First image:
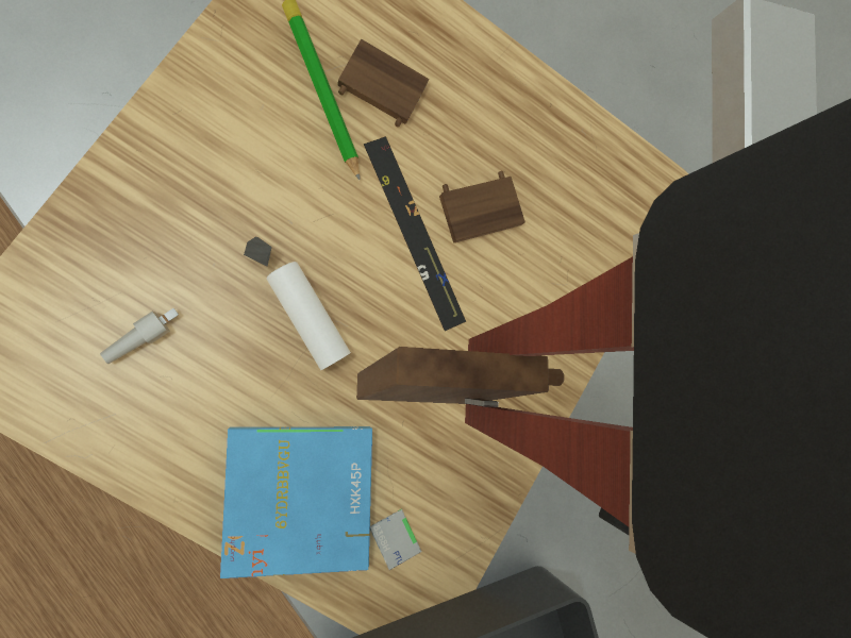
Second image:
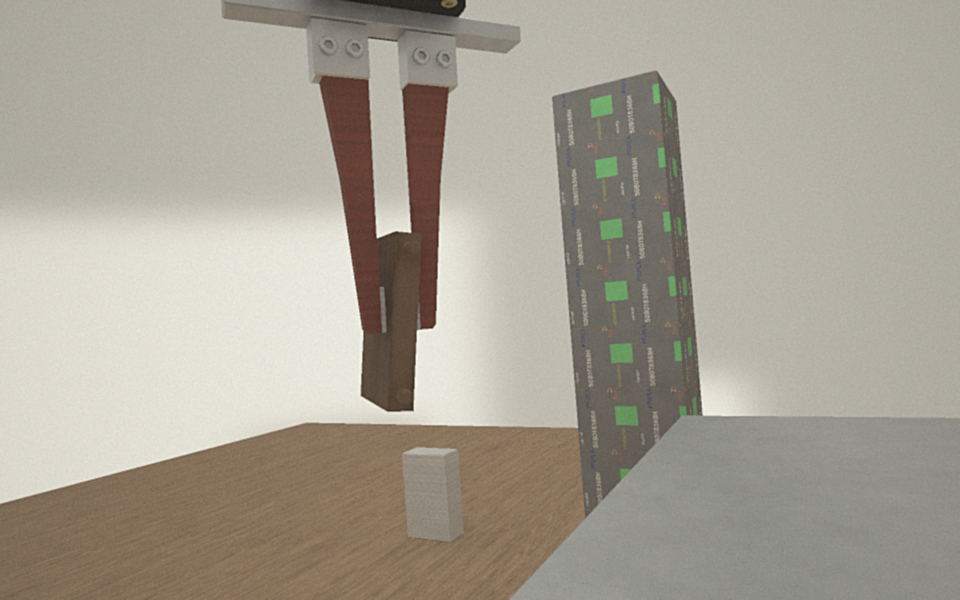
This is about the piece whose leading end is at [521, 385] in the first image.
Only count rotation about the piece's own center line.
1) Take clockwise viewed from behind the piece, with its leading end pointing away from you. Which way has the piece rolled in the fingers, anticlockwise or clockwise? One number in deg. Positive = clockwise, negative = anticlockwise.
-6
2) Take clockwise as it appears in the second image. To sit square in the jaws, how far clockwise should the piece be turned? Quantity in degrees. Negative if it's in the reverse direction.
-6
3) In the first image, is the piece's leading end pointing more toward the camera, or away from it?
Away
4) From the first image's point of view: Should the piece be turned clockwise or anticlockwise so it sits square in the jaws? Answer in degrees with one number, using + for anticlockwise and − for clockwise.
-6
